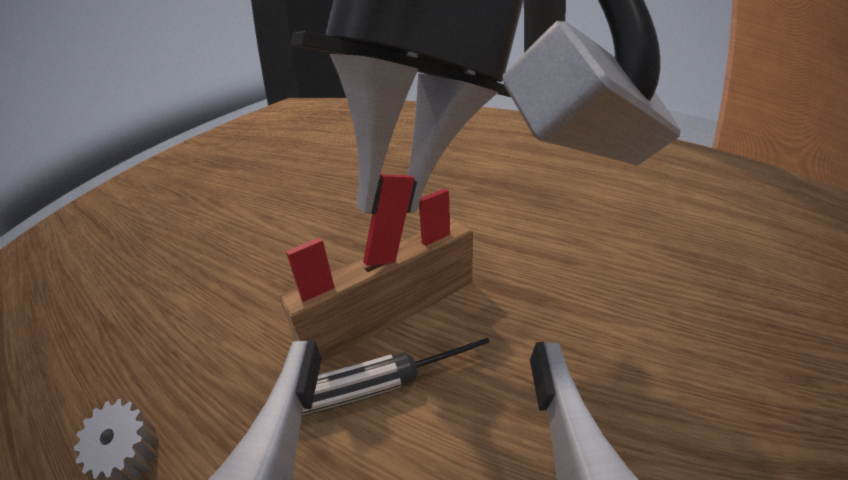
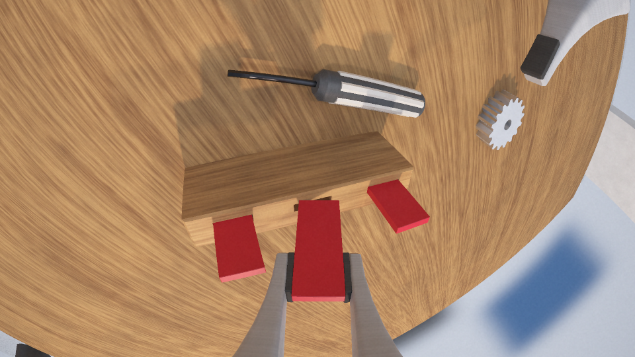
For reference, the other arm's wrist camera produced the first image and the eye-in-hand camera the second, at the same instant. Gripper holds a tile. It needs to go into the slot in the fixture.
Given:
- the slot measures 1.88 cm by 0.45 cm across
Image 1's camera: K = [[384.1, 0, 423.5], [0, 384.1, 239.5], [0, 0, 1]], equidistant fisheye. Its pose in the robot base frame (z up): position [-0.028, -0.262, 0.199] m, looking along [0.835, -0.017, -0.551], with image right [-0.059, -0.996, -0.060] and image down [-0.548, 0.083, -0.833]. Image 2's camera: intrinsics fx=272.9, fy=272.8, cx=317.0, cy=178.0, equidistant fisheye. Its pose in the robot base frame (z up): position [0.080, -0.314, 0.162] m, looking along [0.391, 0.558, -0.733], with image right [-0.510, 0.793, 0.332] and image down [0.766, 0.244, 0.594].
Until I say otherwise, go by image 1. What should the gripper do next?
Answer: Swing the tile's tail end 18.2 deg to the left and 8.0 deg nearer to the camera, pivoting on its leading end. Shift the tile 0.6 mm to the right and 3.2 mm further from the camera. Then slide it straight in.

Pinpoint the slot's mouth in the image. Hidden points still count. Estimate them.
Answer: [380, 263]

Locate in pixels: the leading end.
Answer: [379, 262]

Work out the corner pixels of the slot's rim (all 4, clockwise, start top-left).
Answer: [363, 268], [392, 255], [397, 259], [367, 272]

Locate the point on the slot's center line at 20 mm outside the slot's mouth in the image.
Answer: [375, 233]

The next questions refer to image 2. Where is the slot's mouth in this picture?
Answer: [313, 203]

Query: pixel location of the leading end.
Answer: [319, 203]

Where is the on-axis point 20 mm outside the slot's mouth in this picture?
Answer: [328, 234]

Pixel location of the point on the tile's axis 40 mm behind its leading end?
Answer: [318, 278]

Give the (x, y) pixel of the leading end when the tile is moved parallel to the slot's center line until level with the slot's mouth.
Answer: [316, 198]

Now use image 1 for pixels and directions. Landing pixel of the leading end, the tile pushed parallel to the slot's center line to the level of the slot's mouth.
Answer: [380, 267]
